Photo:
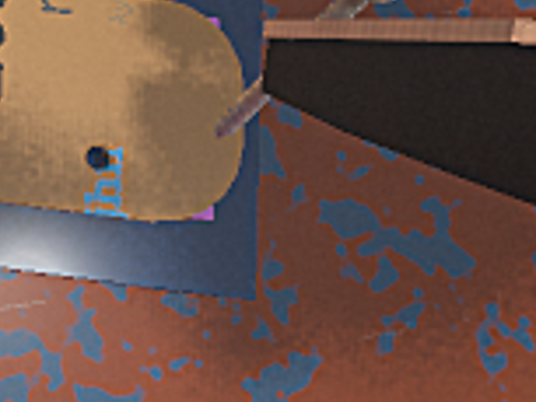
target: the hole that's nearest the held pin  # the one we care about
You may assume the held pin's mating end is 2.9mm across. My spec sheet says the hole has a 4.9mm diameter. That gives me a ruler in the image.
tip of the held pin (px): (215, 137)
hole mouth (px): (99, 157)
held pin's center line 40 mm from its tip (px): (347, 4)
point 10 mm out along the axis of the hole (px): (123, 154)
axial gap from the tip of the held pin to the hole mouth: 41 mm
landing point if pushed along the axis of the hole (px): (96, 157)
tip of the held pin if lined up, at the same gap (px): (219, 138)
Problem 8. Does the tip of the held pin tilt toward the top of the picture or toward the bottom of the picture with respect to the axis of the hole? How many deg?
down, 20°
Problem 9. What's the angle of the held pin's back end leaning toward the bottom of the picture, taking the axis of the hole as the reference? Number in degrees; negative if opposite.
-20
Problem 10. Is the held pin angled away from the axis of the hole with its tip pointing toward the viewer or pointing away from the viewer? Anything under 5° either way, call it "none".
none
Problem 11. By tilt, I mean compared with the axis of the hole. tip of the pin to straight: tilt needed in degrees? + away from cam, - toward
-3°
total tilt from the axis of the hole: 20°
